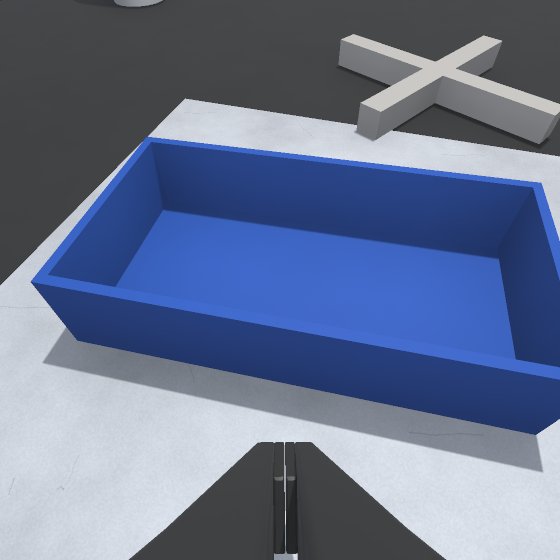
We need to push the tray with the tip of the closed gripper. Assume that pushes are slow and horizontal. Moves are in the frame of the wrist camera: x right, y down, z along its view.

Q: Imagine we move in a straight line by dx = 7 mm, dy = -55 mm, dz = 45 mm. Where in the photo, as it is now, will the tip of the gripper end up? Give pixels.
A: [303, 264]

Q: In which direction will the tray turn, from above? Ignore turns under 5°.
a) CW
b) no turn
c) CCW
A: b

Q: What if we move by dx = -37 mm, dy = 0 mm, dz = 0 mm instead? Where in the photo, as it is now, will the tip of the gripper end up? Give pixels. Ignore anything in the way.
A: [141, 473]

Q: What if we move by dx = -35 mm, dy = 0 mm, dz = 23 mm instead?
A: [174, 436]

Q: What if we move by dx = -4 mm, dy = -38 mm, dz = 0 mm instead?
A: [268, 324]
